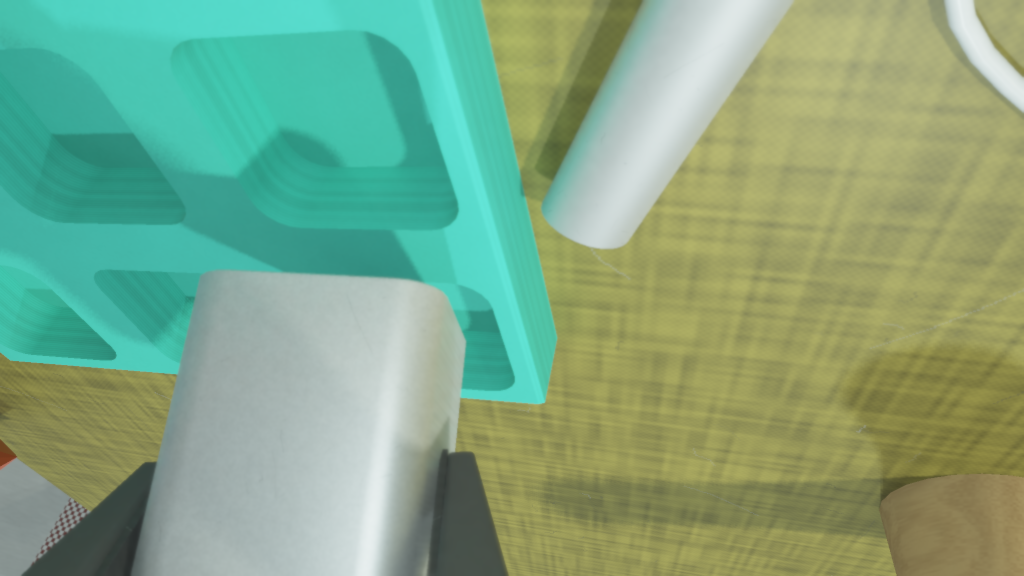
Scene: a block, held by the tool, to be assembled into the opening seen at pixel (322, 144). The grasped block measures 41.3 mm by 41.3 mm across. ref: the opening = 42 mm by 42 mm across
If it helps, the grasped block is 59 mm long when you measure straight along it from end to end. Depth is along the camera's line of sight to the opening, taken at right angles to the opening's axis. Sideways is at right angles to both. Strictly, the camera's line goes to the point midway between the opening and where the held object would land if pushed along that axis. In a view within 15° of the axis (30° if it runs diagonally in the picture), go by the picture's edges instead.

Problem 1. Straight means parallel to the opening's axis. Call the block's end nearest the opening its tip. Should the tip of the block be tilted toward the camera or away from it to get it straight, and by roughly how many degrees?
Away from the camera, 13°

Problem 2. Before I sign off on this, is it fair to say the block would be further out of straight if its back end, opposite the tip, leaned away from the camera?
Yes

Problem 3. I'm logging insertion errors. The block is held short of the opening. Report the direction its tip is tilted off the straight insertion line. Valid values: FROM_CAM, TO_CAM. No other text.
TO_CAM

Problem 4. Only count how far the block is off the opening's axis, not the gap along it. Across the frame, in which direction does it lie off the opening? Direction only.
right

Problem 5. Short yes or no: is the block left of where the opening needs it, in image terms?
No

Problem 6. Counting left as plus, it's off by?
-15.6 mm

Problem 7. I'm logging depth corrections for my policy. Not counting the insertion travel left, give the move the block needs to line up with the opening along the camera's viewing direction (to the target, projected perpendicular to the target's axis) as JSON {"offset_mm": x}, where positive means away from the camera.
{"offset_mm": -20.6}

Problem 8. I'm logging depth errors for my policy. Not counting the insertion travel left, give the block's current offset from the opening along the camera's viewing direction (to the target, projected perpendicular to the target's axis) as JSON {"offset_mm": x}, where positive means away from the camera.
{"offset_mm": 20.6}

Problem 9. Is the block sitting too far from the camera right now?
Yes

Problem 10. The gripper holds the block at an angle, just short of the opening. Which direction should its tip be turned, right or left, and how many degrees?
Right, 13 degrees
